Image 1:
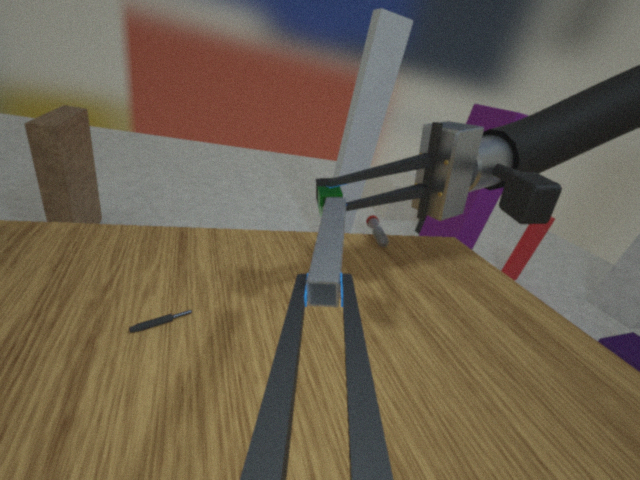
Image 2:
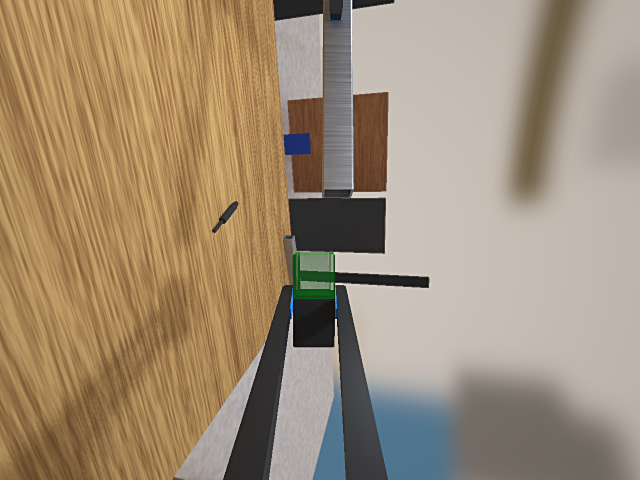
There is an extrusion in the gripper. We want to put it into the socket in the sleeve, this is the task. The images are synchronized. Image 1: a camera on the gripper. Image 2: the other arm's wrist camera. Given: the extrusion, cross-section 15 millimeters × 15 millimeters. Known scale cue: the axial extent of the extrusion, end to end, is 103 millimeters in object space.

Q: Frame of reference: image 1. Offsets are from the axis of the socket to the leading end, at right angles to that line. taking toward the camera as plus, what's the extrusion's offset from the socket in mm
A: +11.0 mm
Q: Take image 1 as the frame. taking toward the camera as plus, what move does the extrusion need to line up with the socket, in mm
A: -11.0 mm
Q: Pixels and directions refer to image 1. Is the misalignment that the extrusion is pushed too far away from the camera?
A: No
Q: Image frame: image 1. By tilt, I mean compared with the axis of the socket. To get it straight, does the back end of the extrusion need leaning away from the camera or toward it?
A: Away from the camera
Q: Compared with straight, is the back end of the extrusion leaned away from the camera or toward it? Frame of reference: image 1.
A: Toward the camera
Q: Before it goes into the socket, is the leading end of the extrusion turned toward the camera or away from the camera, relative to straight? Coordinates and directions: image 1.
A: away
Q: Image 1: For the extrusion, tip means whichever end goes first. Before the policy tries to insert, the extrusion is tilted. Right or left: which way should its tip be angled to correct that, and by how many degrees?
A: Left, 11 degrees
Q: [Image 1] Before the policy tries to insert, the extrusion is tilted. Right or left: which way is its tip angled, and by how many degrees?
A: Right, 11 degrees
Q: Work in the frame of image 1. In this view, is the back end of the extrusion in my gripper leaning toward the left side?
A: Yes
